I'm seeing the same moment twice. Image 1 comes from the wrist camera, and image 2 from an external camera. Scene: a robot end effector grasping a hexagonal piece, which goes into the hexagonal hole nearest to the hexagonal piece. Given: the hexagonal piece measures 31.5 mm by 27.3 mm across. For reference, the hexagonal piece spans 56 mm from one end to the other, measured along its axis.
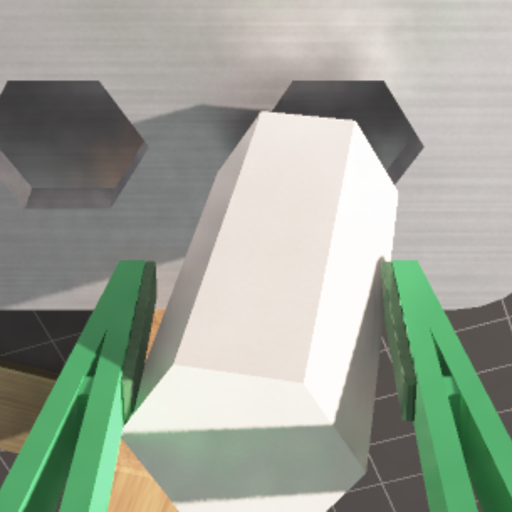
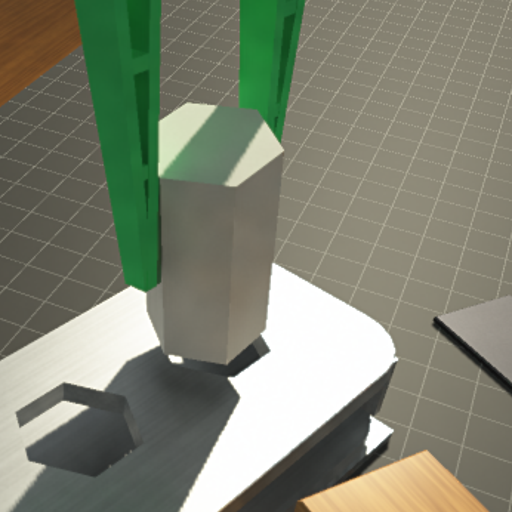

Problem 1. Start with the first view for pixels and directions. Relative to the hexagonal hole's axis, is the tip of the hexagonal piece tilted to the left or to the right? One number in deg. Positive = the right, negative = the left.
10
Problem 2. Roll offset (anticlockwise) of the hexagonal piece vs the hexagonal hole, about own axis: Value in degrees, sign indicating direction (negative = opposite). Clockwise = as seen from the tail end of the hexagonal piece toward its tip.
0
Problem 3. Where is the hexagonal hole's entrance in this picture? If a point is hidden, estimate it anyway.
[335, 147]
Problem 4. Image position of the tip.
[306, 182]
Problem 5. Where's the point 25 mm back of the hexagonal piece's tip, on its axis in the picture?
[282, 281]
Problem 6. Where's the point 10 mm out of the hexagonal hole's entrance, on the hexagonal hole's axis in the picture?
[339, 180]
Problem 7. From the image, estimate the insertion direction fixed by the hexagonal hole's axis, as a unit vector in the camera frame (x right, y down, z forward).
[0.00, -0.45, 0.89]
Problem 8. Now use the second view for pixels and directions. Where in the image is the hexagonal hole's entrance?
[212, 338]
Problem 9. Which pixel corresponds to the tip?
[205, 320]
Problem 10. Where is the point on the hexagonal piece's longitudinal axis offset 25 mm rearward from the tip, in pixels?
[207, 249]
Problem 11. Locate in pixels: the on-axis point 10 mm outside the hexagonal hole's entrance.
[217, 309]
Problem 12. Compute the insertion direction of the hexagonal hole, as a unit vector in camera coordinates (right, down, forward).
[-0.05, 0.77, 0.64]
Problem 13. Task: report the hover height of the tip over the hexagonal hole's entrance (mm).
9.8
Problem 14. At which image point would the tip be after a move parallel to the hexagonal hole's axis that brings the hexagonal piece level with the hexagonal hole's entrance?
[200, 348]
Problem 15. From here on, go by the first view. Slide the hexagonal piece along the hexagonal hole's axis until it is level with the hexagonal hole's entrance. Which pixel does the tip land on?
[304, 149]
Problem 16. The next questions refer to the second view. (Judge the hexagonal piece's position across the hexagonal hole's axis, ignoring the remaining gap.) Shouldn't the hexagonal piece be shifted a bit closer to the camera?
No
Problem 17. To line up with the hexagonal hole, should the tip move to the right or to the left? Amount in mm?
2.6 mm right
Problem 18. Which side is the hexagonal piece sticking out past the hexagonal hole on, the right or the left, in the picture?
left
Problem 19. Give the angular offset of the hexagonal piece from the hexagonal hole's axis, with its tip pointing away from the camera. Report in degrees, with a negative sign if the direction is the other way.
9
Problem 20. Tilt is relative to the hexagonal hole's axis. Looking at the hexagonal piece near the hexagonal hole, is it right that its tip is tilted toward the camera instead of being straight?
No
